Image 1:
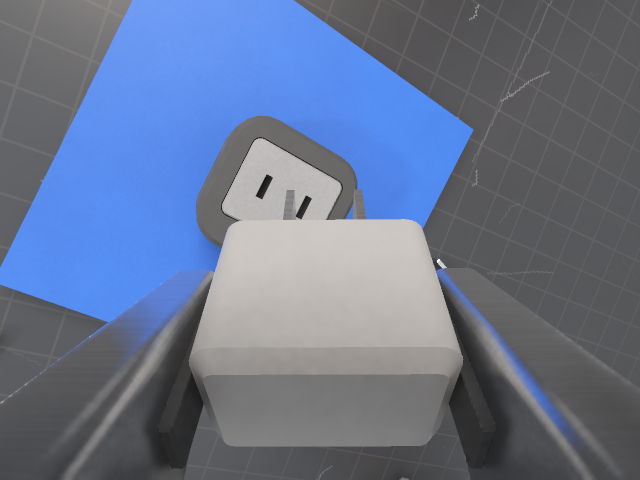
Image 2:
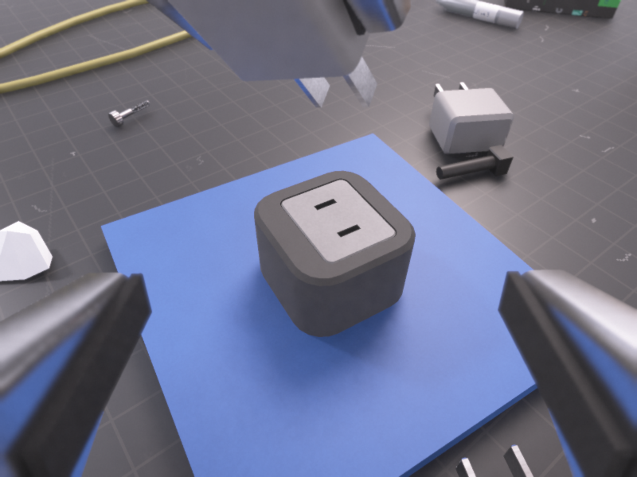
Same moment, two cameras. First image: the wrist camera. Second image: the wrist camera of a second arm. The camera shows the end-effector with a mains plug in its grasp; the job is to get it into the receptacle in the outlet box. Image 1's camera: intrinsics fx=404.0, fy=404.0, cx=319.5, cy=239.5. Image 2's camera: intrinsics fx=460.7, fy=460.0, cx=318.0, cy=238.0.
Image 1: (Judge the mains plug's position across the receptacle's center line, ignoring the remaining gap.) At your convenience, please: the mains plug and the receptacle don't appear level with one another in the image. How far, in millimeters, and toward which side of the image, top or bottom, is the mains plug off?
Toward the top, 1.5 mm
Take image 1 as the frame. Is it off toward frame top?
Yes
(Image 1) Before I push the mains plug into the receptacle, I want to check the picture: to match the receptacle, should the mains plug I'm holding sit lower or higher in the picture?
lower
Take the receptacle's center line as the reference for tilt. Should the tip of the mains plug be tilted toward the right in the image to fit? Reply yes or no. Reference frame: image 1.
no
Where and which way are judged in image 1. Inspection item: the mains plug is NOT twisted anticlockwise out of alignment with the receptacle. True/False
False
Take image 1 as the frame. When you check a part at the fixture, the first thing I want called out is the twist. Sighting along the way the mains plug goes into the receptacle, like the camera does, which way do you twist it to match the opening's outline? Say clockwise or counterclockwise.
clockwise
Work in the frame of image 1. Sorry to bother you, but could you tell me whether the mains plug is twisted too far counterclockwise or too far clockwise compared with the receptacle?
Counterclockwise
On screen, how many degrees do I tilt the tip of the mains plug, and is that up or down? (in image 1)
29.4°, down
